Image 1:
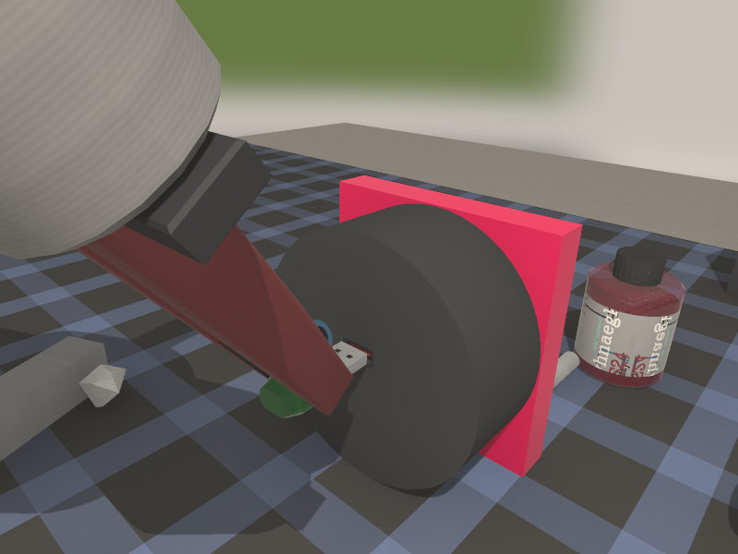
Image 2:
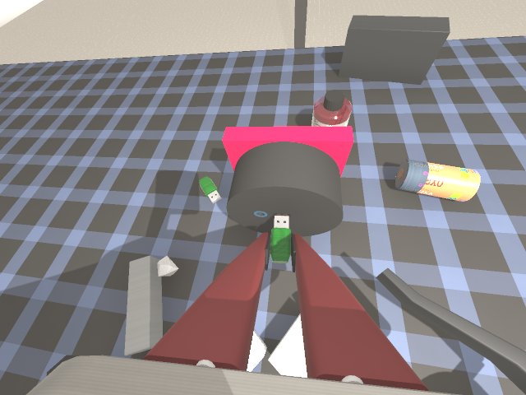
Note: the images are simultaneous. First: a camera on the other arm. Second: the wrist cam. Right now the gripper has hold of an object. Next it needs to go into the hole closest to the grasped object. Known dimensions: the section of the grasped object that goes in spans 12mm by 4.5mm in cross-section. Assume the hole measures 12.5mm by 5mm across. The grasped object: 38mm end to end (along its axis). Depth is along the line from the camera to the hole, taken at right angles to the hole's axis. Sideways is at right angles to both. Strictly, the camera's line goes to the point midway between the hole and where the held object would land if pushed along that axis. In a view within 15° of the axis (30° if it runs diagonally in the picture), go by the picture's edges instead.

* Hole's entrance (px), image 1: (358, 352)
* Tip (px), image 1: (354, 352)
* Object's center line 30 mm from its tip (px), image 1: (291, 391)
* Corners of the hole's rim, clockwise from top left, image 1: (345, 340), (371, 353), (371, 365), (345, 352)
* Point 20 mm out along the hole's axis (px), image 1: (316, 376)
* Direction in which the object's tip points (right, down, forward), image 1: [0.63, -0.30, 0.72]
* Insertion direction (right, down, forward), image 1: [0.66, -0.29, 0.69]
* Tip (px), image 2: (281, 216)
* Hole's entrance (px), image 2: (282, 215)
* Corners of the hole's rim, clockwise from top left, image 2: (274, 213), (289, 214), (289, 217), (275, 216)
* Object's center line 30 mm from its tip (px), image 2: (280, 252)
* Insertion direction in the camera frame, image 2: [0.12, -0.87, 0.49]
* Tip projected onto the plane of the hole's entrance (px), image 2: (281, 215)
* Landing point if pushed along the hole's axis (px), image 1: (357, 350)

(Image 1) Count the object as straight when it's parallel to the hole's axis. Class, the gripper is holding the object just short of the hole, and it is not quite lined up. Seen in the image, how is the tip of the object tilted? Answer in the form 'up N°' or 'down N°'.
up 2°

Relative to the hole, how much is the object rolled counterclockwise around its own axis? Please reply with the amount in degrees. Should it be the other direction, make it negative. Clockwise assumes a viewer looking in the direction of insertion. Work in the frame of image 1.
-3

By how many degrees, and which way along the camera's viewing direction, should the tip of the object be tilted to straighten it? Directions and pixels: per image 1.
2° toward the camera

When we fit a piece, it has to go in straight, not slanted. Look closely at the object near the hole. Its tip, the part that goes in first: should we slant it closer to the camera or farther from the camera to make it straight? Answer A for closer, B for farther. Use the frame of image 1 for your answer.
A

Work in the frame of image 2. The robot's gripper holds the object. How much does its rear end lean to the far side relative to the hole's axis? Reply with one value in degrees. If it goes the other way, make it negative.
0
